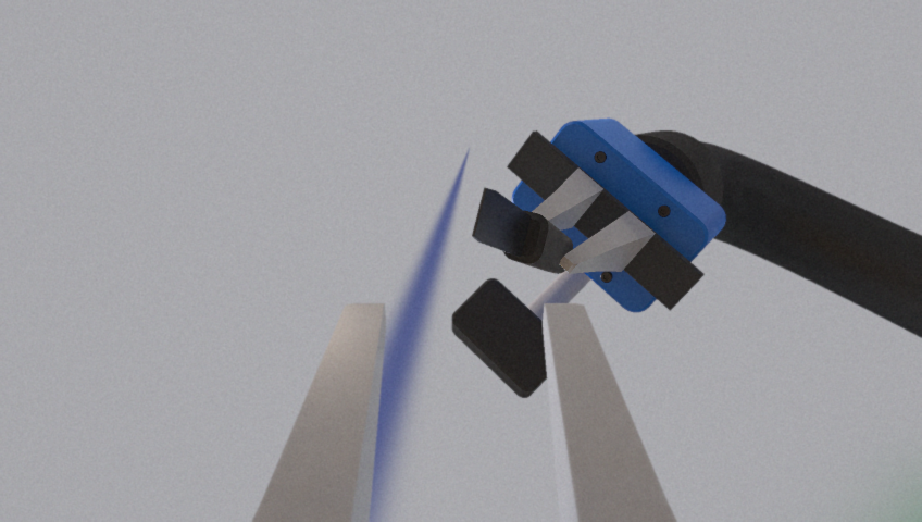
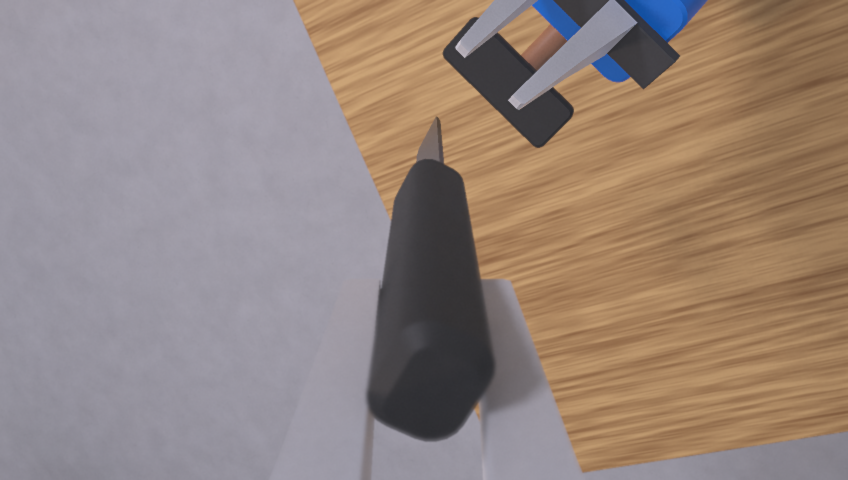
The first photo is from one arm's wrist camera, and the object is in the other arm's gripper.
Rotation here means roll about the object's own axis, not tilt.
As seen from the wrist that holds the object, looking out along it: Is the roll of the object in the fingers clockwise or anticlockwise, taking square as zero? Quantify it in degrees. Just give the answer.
Clockwise, 28°
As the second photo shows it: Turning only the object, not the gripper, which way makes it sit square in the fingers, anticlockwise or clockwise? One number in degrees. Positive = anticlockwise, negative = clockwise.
+28
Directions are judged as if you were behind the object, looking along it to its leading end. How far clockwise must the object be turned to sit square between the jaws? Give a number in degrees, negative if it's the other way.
-28
